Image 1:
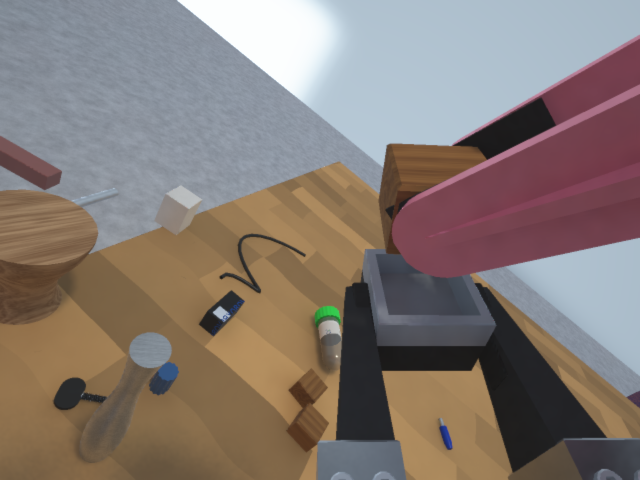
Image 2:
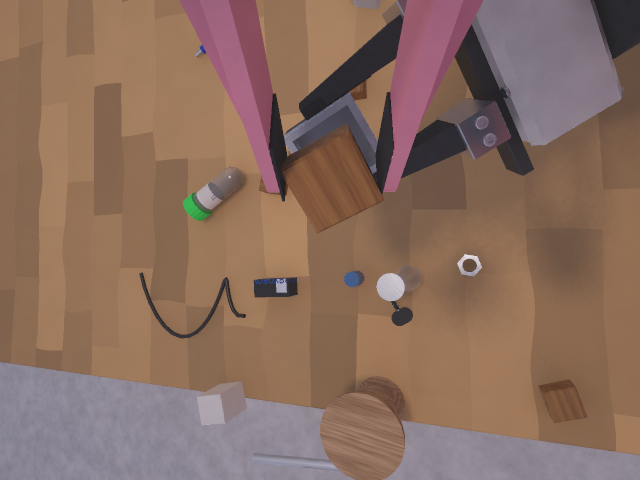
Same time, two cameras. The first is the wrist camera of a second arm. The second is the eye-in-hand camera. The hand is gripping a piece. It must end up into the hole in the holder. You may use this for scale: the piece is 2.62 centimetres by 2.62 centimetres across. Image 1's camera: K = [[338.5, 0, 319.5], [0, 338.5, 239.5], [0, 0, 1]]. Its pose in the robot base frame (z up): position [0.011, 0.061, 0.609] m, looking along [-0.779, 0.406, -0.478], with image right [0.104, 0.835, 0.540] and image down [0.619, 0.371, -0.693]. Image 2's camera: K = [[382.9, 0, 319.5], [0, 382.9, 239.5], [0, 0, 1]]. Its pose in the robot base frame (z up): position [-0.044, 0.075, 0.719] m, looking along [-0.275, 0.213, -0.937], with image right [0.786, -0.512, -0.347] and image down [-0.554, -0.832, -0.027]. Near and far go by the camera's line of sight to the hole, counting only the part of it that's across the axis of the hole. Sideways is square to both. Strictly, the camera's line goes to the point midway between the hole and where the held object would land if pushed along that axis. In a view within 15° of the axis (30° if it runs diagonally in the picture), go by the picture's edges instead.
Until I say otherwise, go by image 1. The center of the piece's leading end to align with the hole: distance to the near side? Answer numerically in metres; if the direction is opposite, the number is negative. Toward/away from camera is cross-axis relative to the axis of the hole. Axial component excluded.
0.0024

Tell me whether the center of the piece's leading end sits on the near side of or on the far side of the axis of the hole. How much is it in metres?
0.0024 m to the far side

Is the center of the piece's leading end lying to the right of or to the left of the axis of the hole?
Left

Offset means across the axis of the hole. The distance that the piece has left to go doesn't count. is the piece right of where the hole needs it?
no

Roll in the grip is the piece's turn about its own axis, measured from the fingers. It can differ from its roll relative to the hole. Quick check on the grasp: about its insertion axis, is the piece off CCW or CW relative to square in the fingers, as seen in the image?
CCW

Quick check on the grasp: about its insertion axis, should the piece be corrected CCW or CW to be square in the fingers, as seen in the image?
CW

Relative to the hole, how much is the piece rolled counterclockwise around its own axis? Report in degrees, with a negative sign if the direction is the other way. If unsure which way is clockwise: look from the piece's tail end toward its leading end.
-4

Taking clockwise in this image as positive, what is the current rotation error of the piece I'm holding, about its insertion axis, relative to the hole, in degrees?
+4°
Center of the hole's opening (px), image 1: [423, 281]
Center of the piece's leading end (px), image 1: [426, 229]
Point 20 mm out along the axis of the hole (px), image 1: [438, 231]
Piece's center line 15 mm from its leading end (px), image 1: [438, 184]
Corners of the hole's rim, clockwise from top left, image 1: [375, 254], [451, 254], [481, 315], [388, 315]
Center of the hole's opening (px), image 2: [336, 151]
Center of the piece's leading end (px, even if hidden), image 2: [332, 170]
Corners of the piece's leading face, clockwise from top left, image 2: [288, 158], [345, 126], [374, 183], [319, 211]
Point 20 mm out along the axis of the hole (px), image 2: [337, 162]
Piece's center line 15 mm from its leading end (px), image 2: [332, 181]
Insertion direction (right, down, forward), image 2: [0.03, -0.41, 0.91]
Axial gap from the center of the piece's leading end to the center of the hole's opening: 0.0182 m
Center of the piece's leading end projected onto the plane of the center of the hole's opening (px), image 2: [332, 160]
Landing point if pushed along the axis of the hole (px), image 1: [414, 274]

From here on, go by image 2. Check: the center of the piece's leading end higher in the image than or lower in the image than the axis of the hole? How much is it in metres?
0.0037 m lower

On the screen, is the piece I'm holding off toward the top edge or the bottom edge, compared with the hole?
bottom
